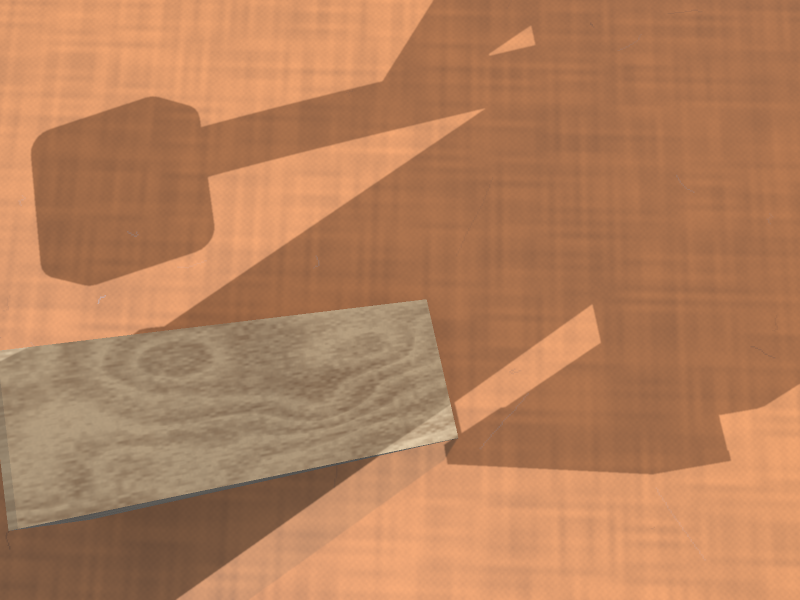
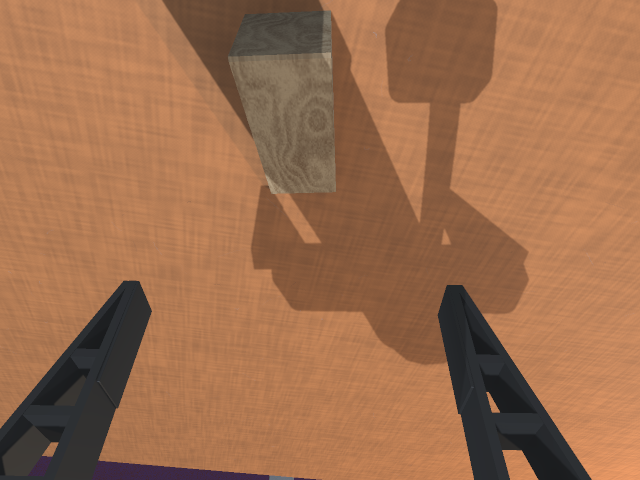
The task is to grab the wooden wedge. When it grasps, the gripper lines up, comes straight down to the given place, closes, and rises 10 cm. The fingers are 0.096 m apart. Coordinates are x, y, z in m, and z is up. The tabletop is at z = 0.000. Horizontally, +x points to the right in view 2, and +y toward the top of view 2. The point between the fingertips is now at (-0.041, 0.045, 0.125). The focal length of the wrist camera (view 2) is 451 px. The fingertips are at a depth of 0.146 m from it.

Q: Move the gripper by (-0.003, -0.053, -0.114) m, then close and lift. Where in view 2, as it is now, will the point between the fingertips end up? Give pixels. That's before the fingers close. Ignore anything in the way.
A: (303, 200)

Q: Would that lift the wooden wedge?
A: No

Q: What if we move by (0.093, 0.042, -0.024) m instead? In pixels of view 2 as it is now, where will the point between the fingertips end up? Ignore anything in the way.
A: (604, 149)

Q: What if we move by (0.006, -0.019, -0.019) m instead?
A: (313, 289)

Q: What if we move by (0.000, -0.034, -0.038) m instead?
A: (301, 278)

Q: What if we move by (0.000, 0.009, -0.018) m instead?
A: (295, 240)
